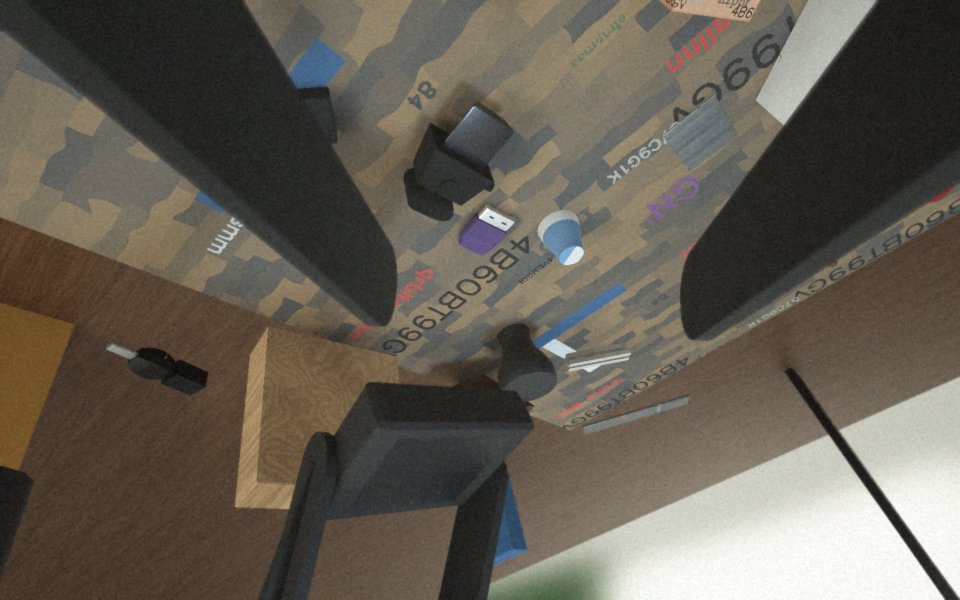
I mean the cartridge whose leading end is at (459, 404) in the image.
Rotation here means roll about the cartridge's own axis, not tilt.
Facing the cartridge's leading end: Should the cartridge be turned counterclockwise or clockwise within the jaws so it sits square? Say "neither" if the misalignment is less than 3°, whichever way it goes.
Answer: clockwise
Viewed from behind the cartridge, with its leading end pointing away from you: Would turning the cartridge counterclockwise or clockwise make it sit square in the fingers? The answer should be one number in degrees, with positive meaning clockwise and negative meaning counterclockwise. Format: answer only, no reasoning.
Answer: -6.6
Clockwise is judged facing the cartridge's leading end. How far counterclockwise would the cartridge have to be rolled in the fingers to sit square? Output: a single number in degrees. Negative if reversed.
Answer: -6.6
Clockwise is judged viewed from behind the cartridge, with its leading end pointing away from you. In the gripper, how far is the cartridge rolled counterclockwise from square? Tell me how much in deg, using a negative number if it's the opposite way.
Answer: -6.6
